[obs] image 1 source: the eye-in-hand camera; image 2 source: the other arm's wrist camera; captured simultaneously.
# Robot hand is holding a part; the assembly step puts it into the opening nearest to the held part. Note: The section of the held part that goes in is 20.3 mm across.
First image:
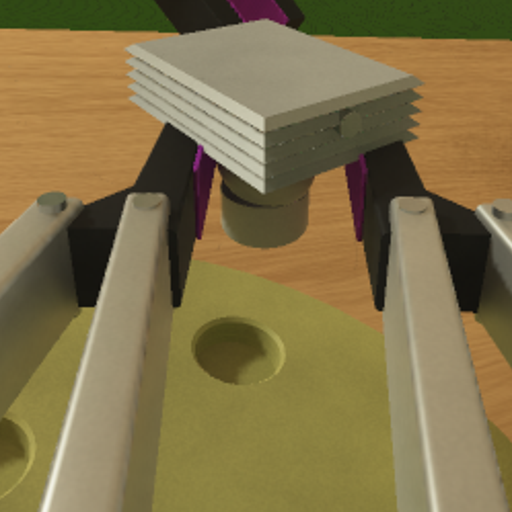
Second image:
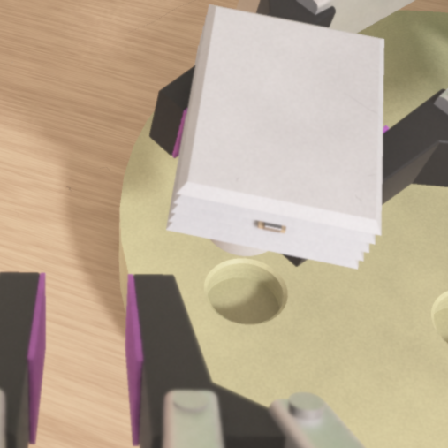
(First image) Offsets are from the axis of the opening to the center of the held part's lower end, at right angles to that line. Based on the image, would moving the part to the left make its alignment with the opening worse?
No
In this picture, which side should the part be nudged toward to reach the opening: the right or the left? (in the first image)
It should be nudged toward the left.
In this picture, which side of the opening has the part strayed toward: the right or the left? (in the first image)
It has strayed toward the right.
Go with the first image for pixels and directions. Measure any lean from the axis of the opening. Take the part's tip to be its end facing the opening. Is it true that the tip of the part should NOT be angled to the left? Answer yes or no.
no
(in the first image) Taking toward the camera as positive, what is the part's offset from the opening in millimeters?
-7 mm
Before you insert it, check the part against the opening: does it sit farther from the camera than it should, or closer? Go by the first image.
Farther
